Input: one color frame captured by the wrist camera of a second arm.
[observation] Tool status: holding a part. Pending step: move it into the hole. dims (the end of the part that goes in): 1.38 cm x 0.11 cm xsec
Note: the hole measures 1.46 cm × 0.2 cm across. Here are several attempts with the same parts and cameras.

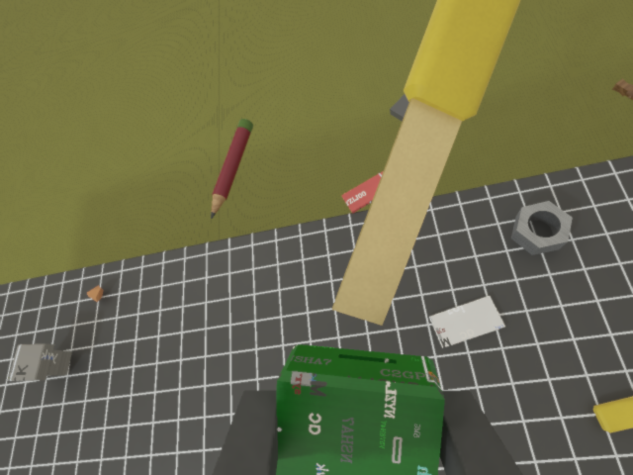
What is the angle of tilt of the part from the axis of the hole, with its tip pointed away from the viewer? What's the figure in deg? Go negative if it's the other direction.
-8

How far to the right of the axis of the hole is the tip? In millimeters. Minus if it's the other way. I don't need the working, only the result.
-3.0
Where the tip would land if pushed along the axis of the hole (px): (355, 358)
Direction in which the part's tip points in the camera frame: [-0.35, 0.94, 0.06]

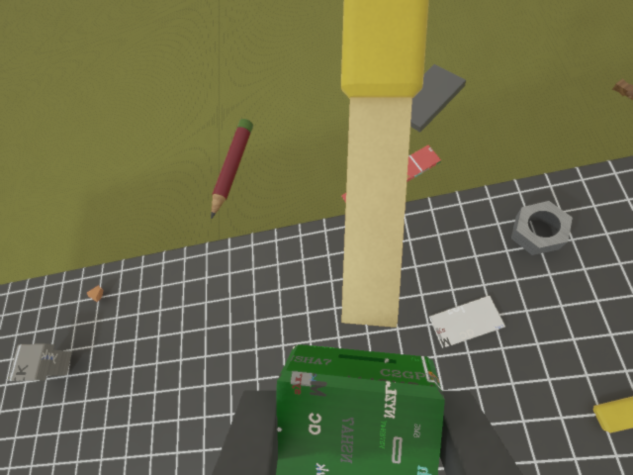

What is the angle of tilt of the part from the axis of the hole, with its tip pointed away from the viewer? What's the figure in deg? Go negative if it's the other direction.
0

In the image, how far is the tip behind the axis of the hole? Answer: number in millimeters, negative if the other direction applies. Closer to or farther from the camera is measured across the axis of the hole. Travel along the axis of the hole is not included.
0.0

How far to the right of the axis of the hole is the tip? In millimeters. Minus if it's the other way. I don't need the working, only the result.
0.0
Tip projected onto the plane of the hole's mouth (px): (367, 358)
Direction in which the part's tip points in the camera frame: [-0.03, 0.99, 0.17]
